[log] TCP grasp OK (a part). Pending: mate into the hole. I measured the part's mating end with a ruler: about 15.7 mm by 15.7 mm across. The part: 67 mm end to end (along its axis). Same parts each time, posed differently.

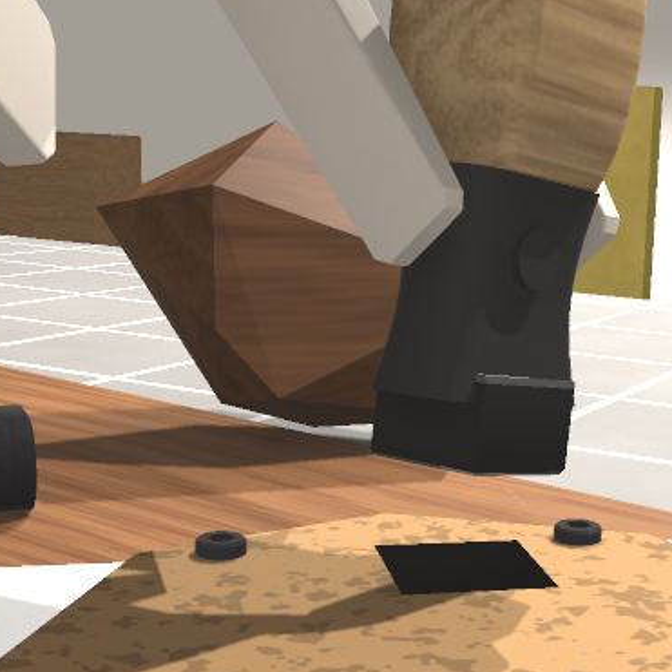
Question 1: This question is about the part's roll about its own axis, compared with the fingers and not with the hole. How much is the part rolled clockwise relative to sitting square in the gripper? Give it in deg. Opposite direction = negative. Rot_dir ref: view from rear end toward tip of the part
-2
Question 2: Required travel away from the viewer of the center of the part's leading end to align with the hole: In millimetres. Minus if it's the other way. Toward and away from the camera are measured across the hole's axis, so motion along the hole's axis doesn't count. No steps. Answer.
2
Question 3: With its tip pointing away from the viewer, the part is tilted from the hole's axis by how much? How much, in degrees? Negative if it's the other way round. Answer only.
-8
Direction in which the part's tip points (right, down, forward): [-0.12, 0.99, 0.04]

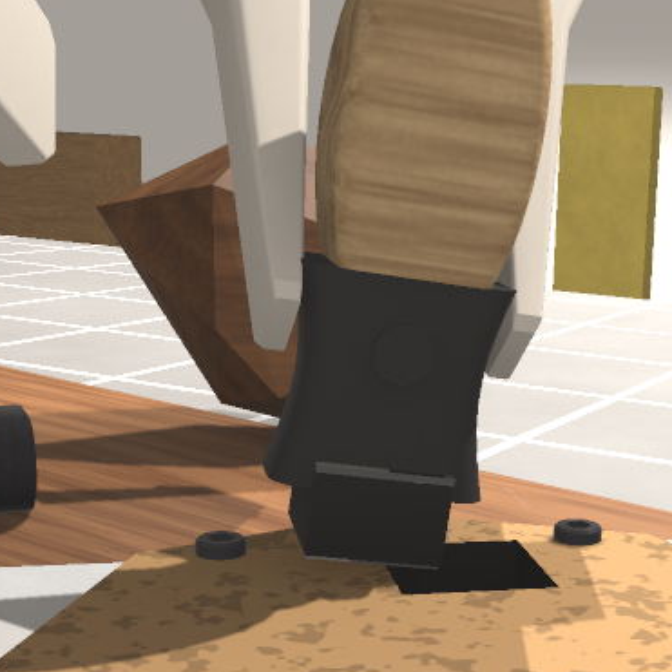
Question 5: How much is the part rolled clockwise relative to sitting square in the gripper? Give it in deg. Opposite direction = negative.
0
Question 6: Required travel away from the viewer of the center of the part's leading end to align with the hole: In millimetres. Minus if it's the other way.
-2
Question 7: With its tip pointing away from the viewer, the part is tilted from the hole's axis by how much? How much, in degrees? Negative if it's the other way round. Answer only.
-2
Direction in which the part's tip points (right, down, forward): [-0.17, 0.97, 0.15]

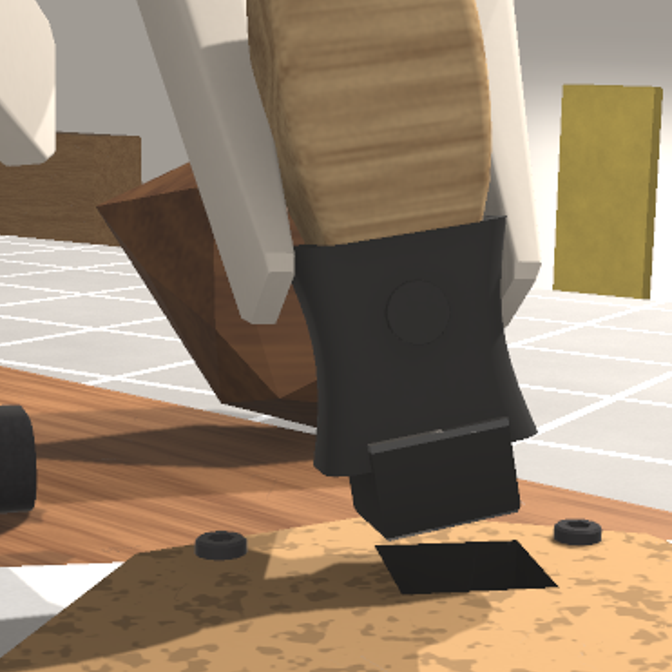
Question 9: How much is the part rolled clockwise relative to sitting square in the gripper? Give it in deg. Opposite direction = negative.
5
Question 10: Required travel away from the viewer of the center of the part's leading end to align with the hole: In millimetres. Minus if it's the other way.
1
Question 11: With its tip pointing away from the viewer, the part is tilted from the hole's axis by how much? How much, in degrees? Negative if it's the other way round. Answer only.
-2
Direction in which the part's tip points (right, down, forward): [0.15, 0.98, 0.16]

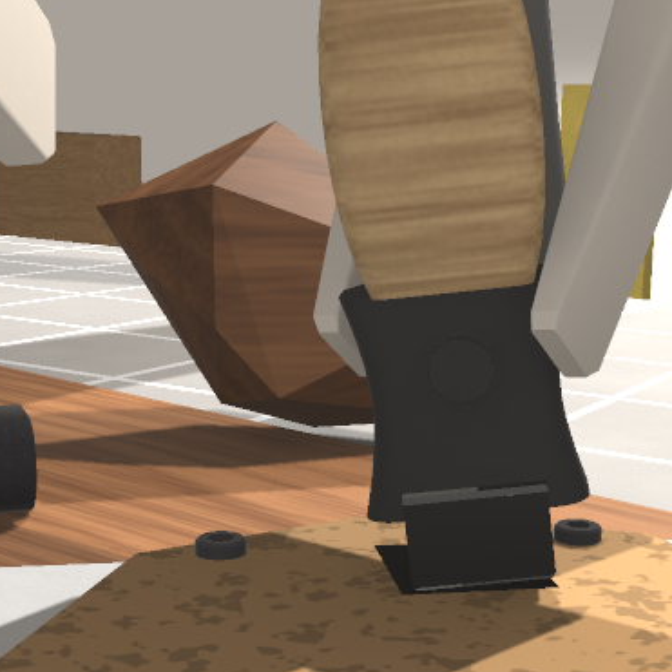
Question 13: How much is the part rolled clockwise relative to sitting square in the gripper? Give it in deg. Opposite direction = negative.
-27
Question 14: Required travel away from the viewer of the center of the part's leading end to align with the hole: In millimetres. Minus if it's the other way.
2
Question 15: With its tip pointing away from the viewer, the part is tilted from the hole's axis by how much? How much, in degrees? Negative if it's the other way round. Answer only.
1
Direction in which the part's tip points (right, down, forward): [0.10, 0.97, 0.21]

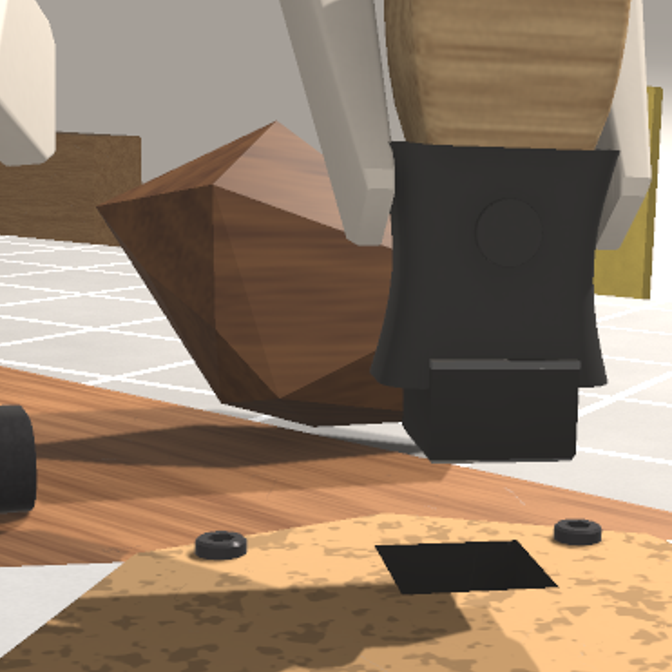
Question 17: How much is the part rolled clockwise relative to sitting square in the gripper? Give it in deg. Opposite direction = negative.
1
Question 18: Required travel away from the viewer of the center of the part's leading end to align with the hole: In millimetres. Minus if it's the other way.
7
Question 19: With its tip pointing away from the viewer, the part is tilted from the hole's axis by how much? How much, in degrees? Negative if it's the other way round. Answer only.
0
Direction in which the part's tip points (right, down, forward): [-0.04, 0.98, 0.18]

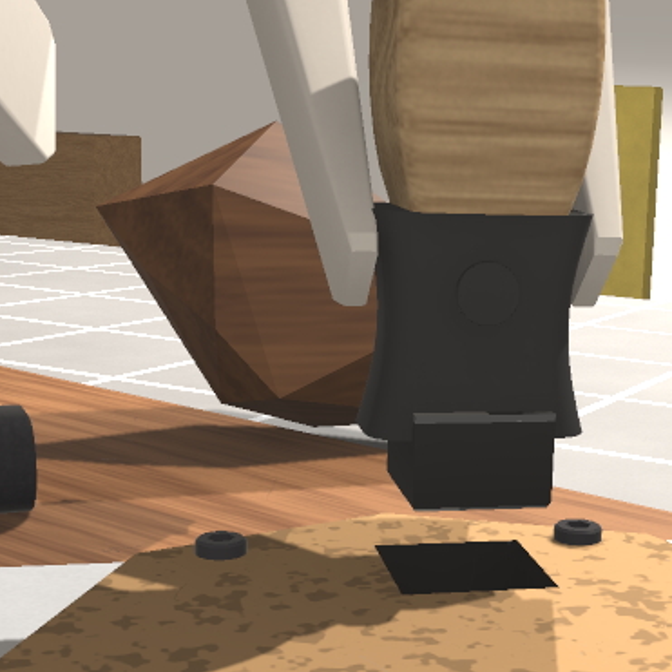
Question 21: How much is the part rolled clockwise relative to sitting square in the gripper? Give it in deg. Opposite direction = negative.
0
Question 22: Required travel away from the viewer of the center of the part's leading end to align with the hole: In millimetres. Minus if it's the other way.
0
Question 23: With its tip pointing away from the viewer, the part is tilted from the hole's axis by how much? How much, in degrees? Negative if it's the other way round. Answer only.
0
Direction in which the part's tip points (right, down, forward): [-0.04, 0.98, 0.19]

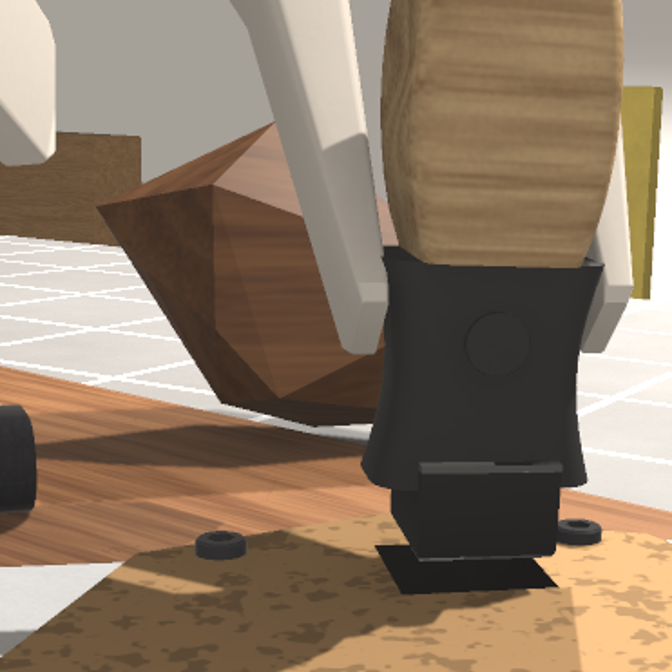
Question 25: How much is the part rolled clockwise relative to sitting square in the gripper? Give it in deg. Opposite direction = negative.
0
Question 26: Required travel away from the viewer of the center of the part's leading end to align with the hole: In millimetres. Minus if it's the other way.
2
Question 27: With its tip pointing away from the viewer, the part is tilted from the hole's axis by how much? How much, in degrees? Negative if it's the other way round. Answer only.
2
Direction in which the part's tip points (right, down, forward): [-0.06, 0.97, 0.22]

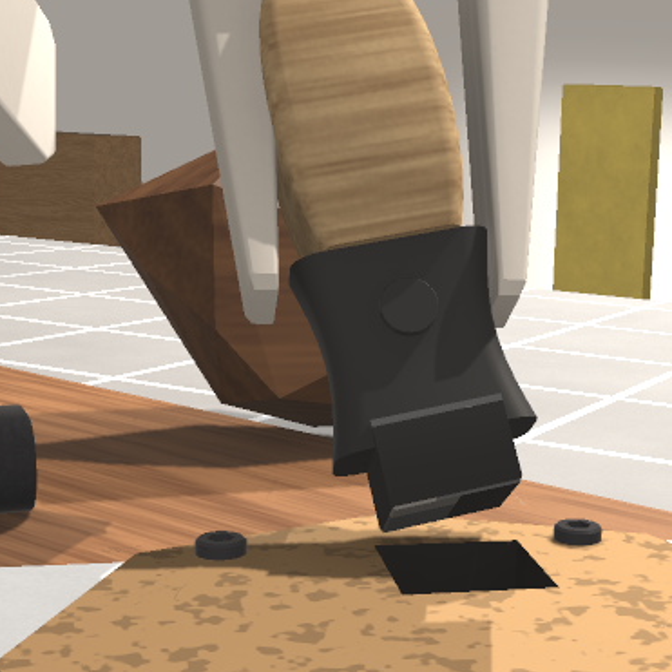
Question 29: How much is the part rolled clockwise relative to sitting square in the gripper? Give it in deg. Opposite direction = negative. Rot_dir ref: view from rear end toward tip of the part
3
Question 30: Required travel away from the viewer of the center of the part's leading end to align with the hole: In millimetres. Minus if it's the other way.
-6
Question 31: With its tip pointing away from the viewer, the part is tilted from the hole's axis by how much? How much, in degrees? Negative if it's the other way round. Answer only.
-25
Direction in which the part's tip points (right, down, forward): [0.25, 0.94, -0.23]
